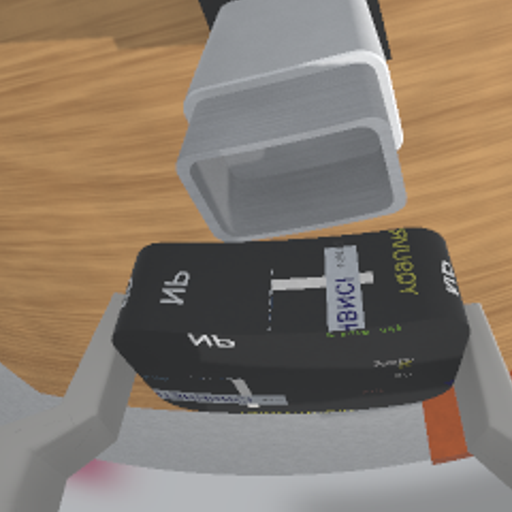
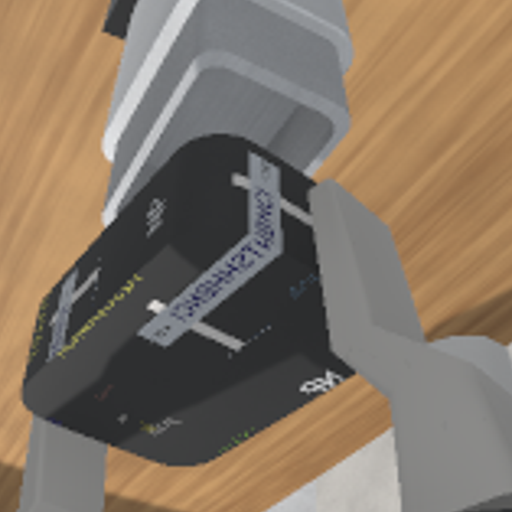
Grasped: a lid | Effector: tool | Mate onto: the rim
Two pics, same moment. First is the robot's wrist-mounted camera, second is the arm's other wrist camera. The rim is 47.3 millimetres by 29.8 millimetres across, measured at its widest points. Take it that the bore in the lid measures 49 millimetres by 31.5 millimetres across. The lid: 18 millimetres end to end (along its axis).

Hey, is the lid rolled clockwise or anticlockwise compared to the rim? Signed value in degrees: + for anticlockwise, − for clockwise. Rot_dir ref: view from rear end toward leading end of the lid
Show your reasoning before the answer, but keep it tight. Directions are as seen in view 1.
Across its leading end, its midline runs from (157, 296) to (440, 280)
Matched to the rim, that would run from (165, 308) to (440, 268)
So it's rolled about 9° clockwise
=> -9

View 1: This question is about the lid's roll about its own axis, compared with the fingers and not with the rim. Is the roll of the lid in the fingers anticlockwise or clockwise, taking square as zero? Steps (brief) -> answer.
Across its leading end, its midline runs from (157, 296) to (440, 280)
Square in the fingers, that would run from (152, 286) to (438, 291)
So it's rolled about 8° anticlockwise
=> anticlockwise

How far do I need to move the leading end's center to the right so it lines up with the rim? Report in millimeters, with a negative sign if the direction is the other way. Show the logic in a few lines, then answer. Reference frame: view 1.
Leading end at (295, 297), rim at (293, 189)
Gap along the axis ≈ 27.0 mm
Pushed straight on, it lands at (296, 196)
Its miss has a component of 2.8 px to the right
Scale that way ≈ 4.54 px/mm
Offset = 2.8 / 4.54 = 0.6 mm
=> -0.6

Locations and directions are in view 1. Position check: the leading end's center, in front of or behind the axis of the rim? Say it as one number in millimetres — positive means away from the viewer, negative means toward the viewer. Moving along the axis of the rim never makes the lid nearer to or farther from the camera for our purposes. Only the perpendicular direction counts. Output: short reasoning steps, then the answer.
View 1: leading end at (295, 297), rim at (293, 189)
View 2: leading end at (200, 280), rim at (218, 174)
Let g be the gap along the axis, d the offset away from view 1's camera, and s the offset to the right in view 1
s ≈ 0.6 mm
In view 1 it looks 20.6 mm out along the axis: 0.7 g + 0.71 d = 20.6
In view 2 it looks 16.6 mm out along the axis: 0.65 g - 0.52 d + 0.56 s = 16.6
Solving: g = 27.0 mm, d = 2.4 mm
=> 2.4
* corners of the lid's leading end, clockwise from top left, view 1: (125, 239), (449, 219), (433, 325), (183, 339)
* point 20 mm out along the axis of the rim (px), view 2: (215, 253)
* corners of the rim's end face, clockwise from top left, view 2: (204, 41), (361, 116), (228, 276), (95, 227)
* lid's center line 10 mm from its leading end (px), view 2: (197, 331)
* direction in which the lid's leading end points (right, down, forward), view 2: [0.04, -0.80, 0.60]
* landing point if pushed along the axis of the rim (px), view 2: (206, 168)
